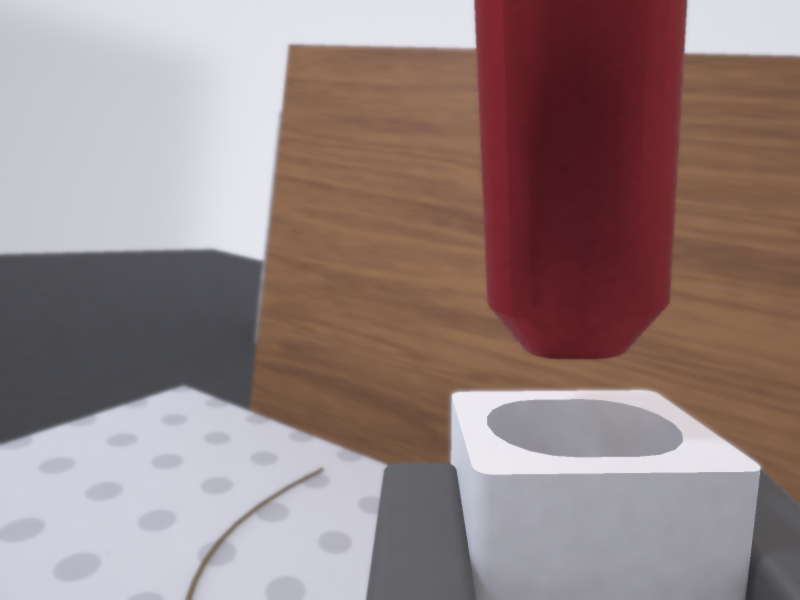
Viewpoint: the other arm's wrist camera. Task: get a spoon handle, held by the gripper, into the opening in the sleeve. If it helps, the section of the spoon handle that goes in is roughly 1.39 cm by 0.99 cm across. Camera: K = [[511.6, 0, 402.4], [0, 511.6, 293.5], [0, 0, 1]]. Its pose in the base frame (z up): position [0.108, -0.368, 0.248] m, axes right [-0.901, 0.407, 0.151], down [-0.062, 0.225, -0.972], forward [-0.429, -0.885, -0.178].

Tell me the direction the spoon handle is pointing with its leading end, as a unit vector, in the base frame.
[-0.25, 0.01, -0.97]

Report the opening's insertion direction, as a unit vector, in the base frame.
[-0.14, 0.08, -0.99]

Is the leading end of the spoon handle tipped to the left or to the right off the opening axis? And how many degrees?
Right, 2°

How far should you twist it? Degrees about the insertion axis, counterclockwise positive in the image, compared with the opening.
+12

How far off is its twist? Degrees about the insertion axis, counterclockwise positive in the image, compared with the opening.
-12

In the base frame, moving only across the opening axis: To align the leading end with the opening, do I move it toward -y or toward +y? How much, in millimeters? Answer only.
+y, 1.9 mm

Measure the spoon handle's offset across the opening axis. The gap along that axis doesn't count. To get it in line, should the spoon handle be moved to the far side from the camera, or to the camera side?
To the camera side, 1.8 mm.

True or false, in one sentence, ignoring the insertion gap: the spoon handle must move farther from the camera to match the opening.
False, it must not move farther from the camera.

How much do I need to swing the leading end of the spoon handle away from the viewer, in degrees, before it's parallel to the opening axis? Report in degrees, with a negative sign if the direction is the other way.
-8

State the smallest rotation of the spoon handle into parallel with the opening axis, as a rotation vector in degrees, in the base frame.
[4, -7, -1]

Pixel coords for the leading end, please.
(573, 345)

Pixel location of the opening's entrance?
(580, 424)

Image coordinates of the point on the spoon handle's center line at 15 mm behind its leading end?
(574, 159)

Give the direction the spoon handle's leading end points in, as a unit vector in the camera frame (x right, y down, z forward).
[0.09, 0.96, 0.27]

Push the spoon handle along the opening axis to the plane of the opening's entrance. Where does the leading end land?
(570, 414)

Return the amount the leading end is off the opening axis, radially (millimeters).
2.0 mm

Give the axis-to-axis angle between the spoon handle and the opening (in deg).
8°
